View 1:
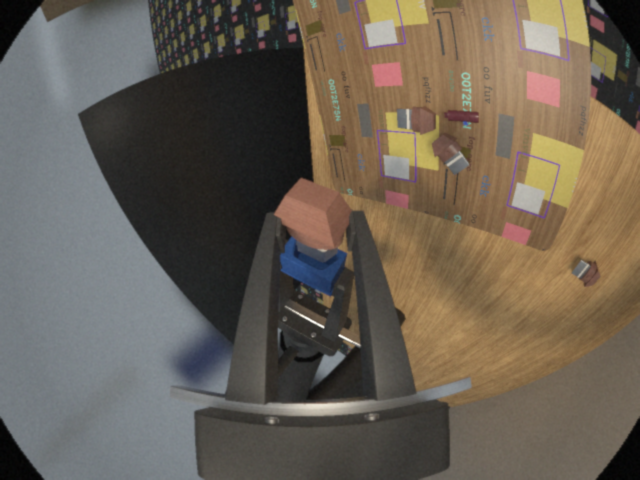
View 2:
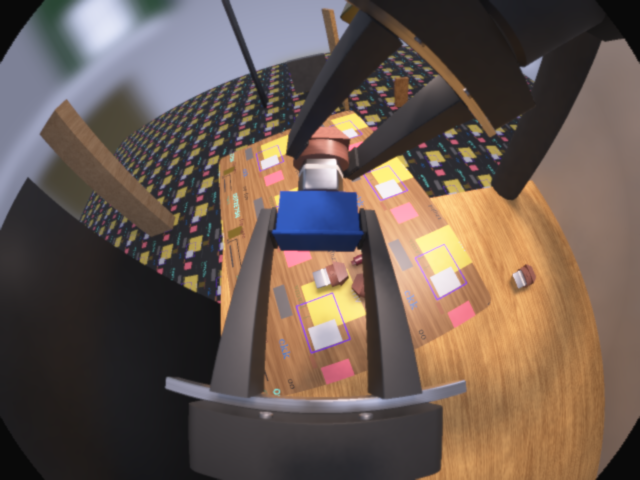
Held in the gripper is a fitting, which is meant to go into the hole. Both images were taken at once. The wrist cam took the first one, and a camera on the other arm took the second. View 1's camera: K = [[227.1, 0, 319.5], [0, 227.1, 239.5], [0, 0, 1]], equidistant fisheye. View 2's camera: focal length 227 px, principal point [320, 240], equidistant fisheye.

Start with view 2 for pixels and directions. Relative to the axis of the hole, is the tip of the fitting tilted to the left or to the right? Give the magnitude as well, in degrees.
Right, 0.1°

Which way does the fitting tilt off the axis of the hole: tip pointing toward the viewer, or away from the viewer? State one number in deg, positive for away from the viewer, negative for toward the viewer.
-0.2
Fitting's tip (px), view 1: [314, 250]
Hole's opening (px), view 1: [312, 253]
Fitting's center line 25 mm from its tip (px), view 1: [313, 227]
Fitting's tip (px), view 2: [320, 193]
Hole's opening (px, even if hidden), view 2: [318, 202]
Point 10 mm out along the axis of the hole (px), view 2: [318, 187]
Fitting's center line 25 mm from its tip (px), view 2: [320, 161]
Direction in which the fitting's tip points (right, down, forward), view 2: [-0.01, 0.93, -0.36]
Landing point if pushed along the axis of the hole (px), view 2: [320, 202]
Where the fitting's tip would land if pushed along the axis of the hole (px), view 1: [314, 254]
